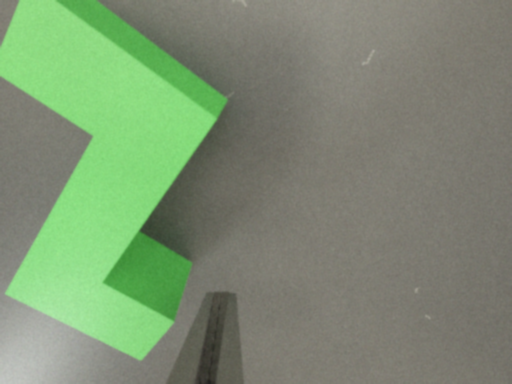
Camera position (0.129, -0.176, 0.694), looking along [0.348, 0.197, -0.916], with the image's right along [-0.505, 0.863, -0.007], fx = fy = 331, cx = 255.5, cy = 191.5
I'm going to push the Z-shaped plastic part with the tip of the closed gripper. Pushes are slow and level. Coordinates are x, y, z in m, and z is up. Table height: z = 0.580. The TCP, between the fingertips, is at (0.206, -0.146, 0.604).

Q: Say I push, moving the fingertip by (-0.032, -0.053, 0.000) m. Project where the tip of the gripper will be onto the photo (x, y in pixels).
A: (108, 152)

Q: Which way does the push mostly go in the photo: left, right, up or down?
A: up

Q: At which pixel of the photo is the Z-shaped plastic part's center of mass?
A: (120, 193)

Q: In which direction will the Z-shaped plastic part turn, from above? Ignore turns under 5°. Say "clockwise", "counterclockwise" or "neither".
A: counterclockwise
